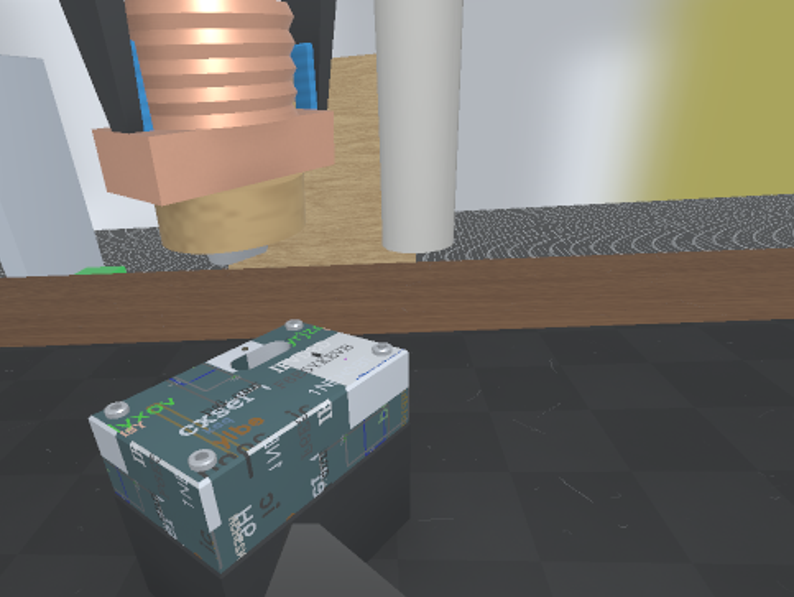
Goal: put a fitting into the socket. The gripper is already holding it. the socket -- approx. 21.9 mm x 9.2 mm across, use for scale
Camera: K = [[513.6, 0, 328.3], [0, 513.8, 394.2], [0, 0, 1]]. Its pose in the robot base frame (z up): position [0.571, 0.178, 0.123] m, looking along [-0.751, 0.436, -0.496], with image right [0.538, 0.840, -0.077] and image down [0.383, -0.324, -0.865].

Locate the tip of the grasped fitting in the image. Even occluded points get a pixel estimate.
[239, 255]
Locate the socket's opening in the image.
[261, 354]
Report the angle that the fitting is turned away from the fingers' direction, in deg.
5.2
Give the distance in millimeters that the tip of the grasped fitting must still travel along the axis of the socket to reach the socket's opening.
29.9 mm
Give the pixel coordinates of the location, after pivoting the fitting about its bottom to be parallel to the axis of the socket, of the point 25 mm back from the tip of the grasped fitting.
[223, 155]
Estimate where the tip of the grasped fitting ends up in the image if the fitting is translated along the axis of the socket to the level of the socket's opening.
[255, 353]
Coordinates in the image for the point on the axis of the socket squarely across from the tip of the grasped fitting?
[245, 256]
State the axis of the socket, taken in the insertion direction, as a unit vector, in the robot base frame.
[0.00, 0.00, -1.00]
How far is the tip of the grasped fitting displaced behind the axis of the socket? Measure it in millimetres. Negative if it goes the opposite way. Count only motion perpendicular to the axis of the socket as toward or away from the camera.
1.5
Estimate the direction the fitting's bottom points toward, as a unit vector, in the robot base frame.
[-0.09, -0.01, -1.00]
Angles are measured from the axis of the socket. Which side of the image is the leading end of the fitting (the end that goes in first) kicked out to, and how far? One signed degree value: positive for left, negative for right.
2.4°
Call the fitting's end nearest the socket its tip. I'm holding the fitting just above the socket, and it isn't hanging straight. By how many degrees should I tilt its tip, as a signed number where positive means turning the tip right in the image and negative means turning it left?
2.4°
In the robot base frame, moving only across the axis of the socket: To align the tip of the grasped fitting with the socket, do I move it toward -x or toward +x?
+x
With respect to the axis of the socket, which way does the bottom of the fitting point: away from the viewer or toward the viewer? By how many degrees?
4.7° away
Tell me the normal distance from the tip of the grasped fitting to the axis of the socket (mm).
2.1
